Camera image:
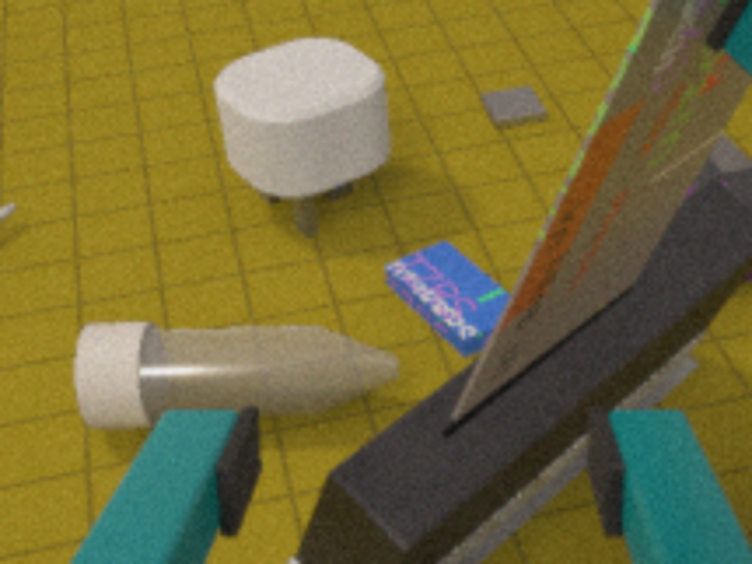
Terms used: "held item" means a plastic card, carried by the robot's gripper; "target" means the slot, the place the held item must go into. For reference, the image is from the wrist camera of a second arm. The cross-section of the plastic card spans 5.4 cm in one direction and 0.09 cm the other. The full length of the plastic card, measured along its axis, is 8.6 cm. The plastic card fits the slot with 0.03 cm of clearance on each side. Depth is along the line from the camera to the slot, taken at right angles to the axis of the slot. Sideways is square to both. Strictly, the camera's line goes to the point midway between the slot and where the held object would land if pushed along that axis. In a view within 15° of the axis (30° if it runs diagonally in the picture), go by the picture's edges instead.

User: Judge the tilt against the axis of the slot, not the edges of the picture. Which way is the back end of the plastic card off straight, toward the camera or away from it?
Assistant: Away from the camera, by 5.2°.

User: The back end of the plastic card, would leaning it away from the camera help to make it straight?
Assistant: No
